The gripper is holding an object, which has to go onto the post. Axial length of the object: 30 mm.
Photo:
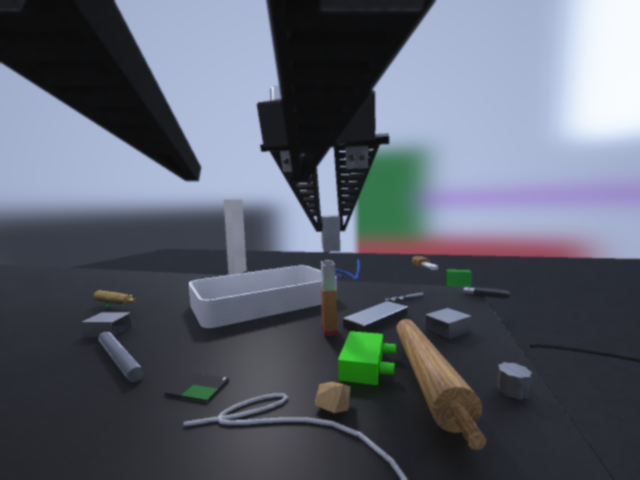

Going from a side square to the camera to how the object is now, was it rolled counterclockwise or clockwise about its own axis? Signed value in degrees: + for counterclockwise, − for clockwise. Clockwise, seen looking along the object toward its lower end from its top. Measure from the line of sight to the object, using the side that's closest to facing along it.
5
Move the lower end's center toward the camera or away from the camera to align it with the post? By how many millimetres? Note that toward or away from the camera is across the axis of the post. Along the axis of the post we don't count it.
Unclear from this view: probably between 9 mm toward and 10 mm away. I'd look again from closer, or from another side.
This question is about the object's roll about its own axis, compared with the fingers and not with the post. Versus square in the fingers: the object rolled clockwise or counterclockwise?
Counterclockwise
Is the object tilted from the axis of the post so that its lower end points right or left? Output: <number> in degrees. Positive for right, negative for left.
0
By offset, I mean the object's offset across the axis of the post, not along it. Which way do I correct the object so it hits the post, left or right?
left
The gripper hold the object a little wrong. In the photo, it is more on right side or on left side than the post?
Right side
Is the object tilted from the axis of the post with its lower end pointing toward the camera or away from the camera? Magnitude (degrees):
Away, 1 degree
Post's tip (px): [327, 262]
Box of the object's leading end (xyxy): [321, 246, 340, 252]
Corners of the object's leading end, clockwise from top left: [321, 247], [337, 246], [340, 251], [323, 252]
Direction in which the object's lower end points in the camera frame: [0.03, 0.99, 0.13]
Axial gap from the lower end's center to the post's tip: 12 mm
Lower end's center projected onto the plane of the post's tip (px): [331, 262]
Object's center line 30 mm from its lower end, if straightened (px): [329, 216]
